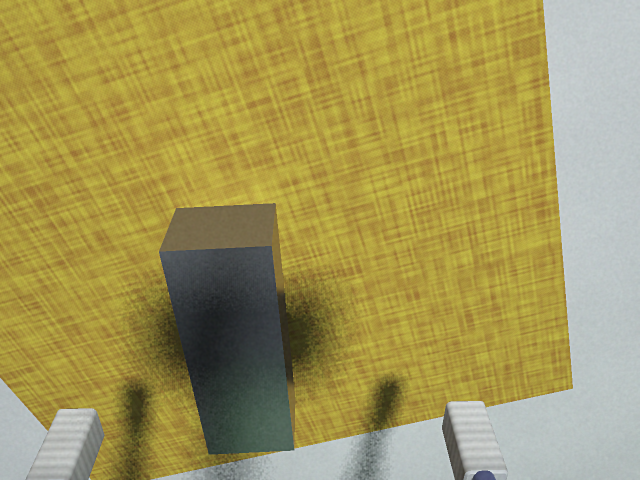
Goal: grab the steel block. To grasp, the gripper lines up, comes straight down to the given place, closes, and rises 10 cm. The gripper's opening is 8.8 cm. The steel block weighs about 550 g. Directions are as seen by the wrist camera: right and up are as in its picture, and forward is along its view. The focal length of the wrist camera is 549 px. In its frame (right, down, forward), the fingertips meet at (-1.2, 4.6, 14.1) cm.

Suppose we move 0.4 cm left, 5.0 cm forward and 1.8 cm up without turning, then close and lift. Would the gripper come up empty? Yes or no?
No

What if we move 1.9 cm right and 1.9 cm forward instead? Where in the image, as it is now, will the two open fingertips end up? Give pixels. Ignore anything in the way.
(193, 400) and (493, 394)

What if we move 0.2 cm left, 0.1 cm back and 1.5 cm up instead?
(92, 363) and (437, 357)

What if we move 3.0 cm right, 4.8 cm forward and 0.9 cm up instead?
(243, 350) and (498, 346)
